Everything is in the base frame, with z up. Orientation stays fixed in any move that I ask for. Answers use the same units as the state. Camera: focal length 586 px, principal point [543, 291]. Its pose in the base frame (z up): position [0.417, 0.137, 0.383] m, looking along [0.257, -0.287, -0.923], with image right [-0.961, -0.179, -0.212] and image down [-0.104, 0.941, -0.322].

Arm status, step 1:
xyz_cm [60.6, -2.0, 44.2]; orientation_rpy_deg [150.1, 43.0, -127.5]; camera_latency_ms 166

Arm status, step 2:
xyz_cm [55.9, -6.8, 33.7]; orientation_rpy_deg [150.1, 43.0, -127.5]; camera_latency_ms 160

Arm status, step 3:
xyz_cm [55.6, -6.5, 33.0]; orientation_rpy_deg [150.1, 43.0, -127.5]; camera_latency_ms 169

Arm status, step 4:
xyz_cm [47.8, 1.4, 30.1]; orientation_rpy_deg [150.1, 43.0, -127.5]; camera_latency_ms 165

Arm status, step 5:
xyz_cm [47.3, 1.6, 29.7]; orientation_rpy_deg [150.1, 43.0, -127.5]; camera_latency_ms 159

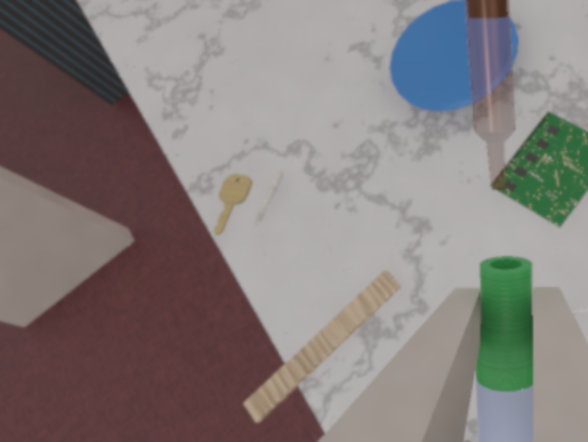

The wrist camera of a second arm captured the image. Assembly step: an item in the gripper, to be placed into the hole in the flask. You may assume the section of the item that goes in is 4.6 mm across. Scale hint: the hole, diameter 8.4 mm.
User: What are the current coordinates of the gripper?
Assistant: [47.3, 1.6, 29.7]
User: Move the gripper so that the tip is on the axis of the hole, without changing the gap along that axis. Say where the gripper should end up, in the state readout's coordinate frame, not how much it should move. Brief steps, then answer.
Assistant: Now at [47.3, 1.6, 29.7]
Move by [-0.5, 0.5, 0.7]
x: 47.3 - 0.5 = 46.8
y: 1.6 + 0.5 = 2.1
z: 29.7 + 0.7 = 30.4
=> [46.8, 2.1, 30.4]
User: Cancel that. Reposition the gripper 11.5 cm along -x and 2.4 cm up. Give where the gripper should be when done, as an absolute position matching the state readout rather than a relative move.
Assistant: [35.8, 1.6, 32.1]
